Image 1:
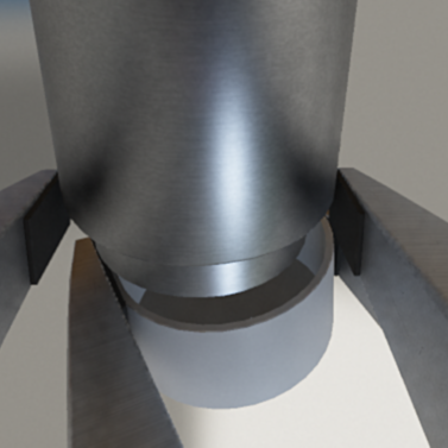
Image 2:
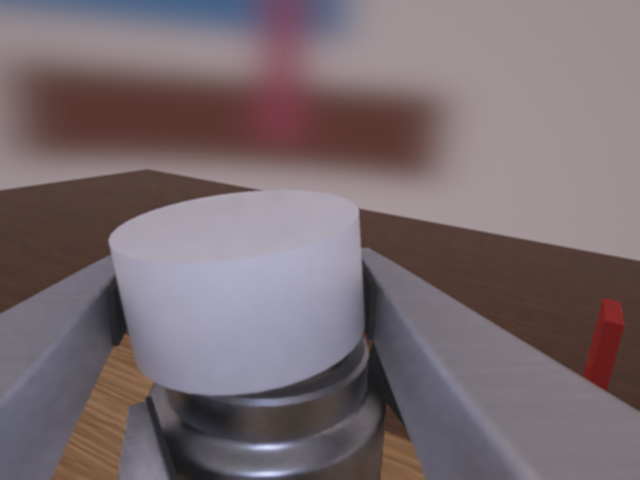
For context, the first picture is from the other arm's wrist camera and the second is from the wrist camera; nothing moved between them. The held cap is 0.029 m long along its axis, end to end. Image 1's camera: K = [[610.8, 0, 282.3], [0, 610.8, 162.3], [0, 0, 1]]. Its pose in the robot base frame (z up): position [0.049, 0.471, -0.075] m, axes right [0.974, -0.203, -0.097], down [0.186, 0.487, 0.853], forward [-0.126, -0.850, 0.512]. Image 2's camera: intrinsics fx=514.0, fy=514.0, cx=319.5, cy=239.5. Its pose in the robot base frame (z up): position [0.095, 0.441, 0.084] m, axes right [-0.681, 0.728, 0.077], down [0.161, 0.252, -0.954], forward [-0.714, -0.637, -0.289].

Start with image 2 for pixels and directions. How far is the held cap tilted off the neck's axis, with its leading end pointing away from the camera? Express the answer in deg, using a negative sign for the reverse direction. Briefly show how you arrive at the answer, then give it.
If it were straight, the held cap would be seen about 63° from end-on
It's seen about 63° from end-on
Its back end leans 63 - 63 = 0°
Answer: 0
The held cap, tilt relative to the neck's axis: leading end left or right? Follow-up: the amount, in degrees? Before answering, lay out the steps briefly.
Leading end at (251, 327)
20 mm back along its center line: (241, 253)
If it were straight, that would be at (251, 252)
The difference has a component of 9.2 px left
At about 4.2 px/mm, that's 9.2 / 4.2 = 2.2 mm
Its back end leans asin(2.2 / 20) = 6° that way, so its leading end points right
Answer: Right, 6 deg
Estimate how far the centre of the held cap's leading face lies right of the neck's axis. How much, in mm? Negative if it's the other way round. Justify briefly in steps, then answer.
Leading end at (251, 327), neck at (268, 341)
Gap along the axis ≈ 5.3 mm
Pushed straight on, it lands at (251, 346)
Its miss has a component of 16.5 px left
Scale that way ≈ 3.9 px/mm
Offset = 16.5 / 3.9 = 4.2 mm
Answer: -4.2
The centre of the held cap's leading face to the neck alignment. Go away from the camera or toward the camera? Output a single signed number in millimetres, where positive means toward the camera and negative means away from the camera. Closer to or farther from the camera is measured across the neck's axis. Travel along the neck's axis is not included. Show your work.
Image 2: leading end at (251, 327), neck at (268, 341)
Image 1: leading end at (222, 242), neck at (203, 225)
Let g be the gap along the axis, d the offset away from image 2's camera, and s the offset to the right in image 2
s ≈ -4.2 mm
In image 2 it looks 3.5 mm out along the axis: 0.88 g + 0.48 d + 0.01 s = 3.5
In image 1 it looks 4.5 mm out along the axis: 0.79 g - 0.57 d + 0.23 s = 4.5
Solving: g = 5.3 mm, d = -2.3 mm
Answer: -2.3
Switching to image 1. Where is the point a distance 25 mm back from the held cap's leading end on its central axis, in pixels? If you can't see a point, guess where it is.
(231, 309)
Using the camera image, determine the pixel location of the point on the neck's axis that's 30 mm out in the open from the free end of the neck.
(204, 311)
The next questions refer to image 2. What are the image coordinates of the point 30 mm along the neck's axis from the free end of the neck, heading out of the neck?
(268, 231)
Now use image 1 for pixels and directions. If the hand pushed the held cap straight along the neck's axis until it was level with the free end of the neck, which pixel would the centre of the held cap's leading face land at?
(222, 226)
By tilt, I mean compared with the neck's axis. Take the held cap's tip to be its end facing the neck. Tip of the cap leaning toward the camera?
Yes
